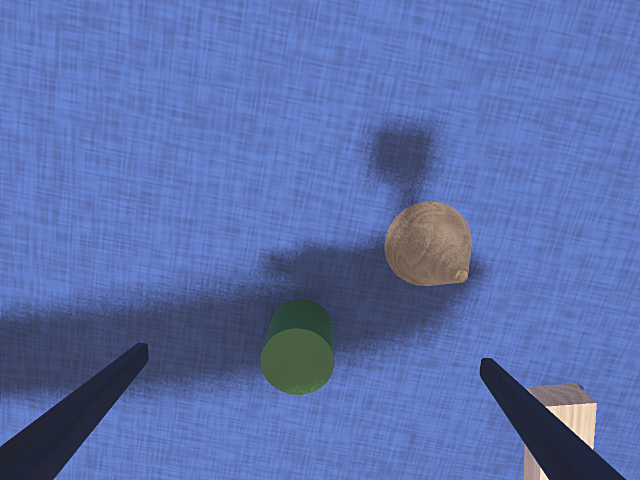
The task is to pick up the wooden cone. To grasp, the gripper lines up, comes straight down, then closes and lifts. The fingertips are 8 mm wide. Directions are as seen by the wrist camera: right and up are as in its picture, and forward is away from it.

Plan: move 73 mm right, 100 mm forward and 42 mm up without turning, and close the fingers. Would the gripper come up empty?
Yes.
